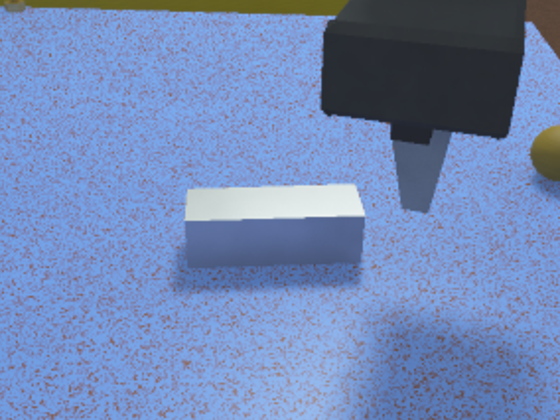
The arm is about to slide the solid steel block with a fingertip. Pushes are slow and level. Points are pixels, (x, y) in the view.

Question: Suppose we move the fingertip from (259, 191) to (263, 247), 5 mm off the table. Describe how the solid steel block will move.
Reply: It slides, and turns counterclockwise by about 40° (seen from above).
